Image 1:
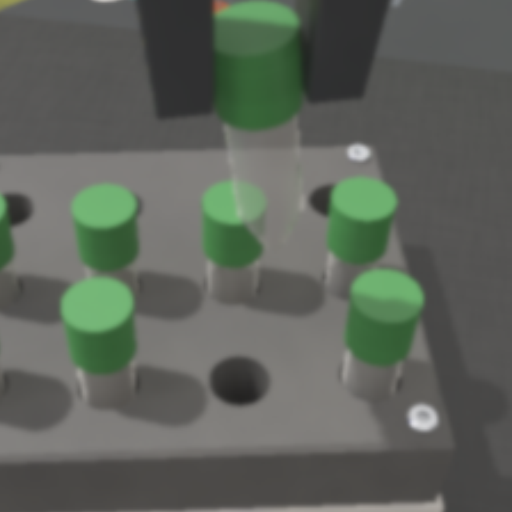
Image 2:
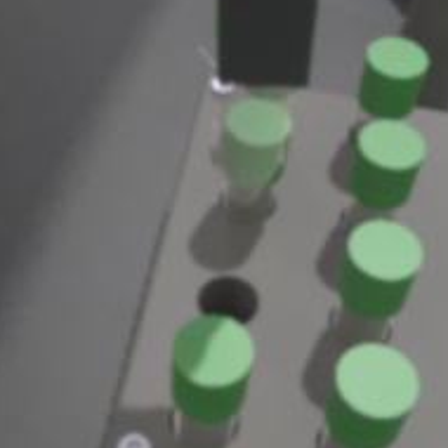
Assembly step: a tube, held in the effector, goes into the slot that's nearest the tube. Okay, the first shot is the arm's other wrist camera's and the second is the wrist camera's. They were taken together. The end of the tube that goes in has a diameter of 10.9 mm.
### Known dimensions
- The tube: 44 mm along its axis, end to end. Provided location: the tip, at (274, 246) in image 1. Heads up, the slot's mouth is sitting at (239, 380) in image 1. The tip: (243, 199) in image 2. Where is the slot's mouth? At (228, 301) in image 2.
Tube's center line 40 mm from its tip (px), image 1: (253, 52)
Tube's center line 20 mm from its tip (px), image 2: (253, 101)
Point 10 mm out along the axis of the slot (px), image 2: (232, 271)
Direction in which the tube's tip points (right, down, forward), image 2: [-0.05, 0.75, 0.66]
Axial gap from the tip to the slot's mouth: 38 mm
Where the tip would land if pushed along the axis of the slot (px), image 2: (227, 323)
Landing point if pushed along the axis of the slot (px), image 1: (265, 377)

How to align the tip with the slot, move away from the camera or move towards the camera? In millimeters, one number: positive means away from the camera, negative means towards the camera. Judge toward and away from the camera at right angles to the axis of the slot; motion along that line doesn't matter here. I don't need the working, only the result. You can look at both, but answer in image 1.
-1

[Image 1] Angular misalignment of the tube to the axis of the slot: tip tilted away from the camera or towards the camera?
Away

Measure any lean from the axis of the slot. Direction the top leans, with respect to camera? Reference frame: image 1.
Toward the camera.

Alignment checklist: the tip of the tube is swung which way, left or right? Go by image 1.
right

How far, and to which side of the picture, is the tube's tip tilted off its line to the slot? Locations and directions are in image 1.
7° to the right

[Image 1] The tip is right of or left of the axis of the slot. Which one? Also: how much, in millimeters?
Right, 5 mm
